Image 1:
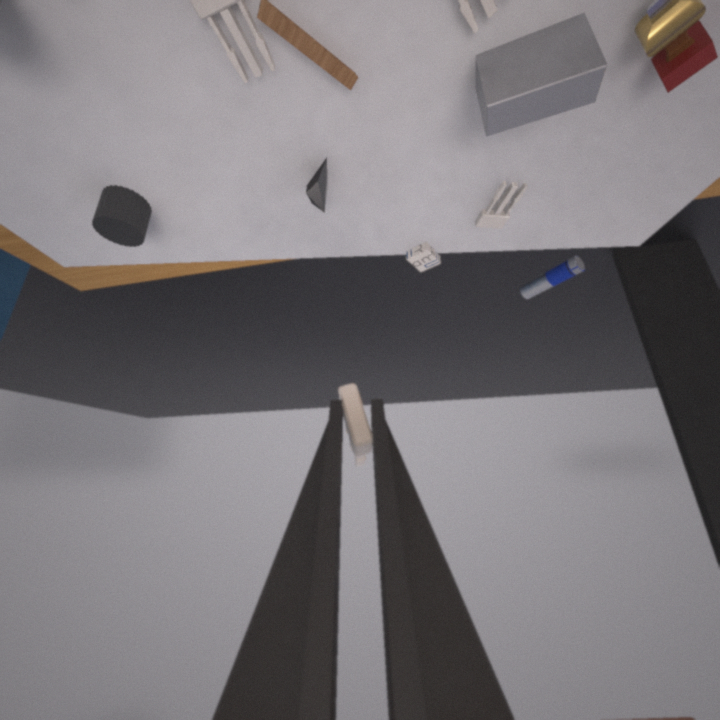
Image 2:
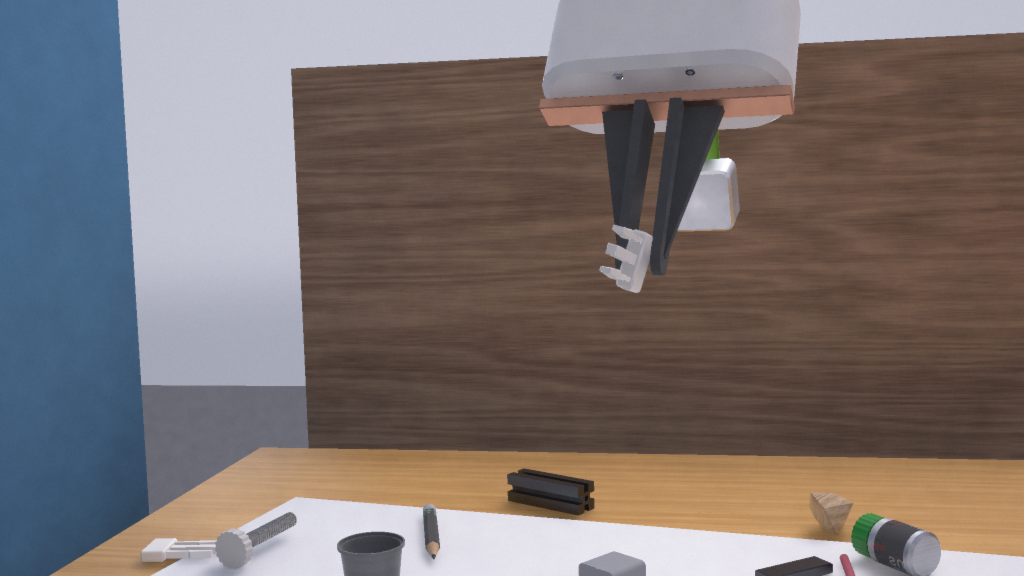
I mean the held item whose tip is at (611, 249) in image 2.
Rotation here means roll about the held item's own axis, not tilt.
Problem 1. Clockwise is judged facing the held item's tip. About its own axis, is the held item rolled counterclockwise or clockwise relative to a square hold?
Clockwise

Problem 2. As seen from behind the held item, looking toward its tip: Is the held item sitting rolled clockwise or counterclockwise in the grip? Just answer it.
Counterclockwise
